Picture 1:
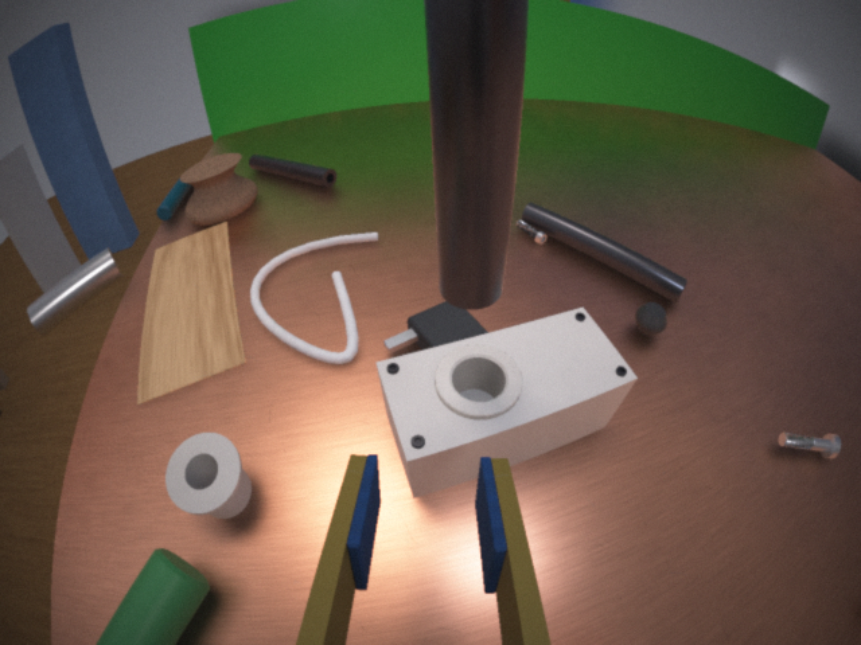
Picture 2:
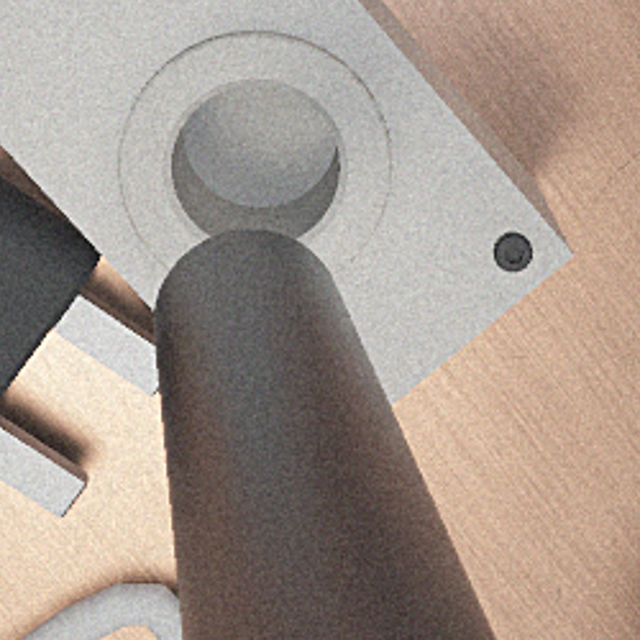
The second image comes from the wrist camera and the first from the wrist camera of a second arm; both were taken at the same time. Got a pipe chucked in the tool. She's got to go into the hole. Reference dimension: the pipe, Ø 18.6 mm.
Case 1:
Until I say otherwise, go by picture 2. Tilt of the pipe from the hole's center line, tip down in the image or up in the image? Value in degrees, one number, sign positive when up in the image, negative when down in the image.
-0.3

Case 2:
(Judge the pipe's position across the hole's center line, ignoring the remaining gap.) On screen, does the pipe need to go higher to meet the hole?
Yes
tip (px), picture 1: (470, 285)
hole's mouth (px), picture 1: (479, 377)
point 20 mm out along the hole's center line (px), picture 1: (484, 341)
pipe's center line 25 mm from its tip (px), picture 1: (473, 214)
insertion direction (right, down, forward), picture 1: [0.01, 0.69, 0.72]
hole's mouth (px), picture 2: (255, 169)
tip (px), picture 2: (248, 320)
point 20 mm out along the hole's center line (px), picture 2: (250, 208)
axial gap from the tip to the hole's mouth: 42.7 mm
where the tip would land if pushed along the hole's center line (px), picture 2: (259, 218)
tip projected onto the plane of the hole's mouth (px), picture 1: (463, 373)
